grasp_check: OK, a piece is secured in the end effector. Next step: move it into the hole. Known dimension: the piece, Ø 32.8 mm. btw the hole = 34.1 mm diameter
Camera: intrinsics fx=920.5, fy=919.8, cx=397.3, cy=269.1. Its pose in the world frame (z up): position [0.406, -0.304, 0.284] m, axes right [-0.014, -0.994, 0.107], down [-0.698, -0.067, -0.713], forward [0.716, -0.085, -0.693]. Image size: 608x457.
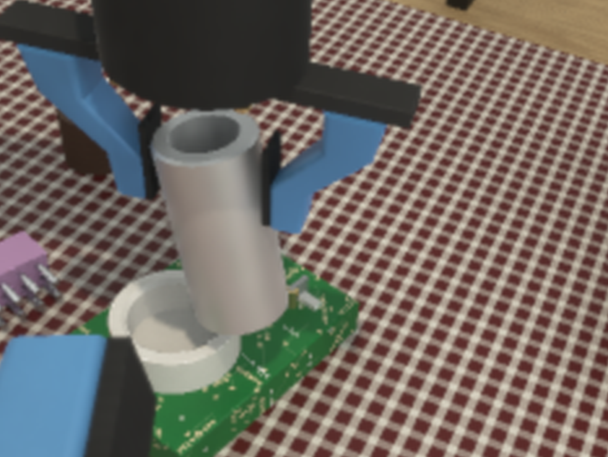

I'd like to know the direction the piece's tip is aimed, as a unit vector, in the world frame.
[-0.08, -0.16, -0.98]
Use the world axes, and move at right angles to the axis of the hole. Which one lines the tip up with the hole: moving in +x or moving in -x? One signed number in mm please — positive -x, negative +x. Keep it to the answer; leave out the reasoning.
-5
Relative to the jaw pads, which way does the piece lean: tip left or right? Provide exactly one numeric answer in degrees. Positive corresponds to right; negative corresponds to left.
10
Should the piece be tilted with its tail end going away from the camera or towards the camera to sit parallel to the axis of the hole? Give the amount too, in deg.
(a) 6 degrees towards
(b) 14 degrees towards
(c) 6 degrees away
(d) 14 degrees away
a
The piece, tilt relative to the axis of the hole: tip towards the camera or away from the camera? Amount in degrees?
towards, 6 degrees
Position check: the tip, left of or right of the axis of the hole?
right
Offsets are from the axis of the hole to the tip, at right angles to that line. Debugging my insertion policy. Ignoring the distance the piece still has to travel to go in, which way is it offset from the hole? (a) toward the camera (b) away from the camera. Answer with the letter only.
a
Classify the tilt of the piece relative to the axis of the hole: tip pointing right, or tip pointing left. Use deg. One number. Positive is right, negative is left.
8
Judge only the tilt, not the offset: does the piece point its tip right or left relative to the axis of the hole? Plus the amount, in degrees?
right, 8 degrees
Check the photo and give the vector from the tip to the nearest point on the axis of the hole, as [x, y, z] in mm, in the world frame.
[4.8, 24.4, 0.0]
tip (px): (241, 302)
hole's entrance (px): (175, 313)
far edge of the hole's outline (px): (174, 280)
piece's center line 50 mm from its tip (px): (215, 184)
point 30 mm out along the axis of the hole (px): (169, 253)
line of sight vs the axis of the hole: 43 degrees
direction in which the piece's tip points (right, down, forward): [0.05, 0.76, 0.64]
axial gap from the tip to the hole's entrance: 13 mm
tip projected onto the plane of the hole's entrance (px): (241, 328)
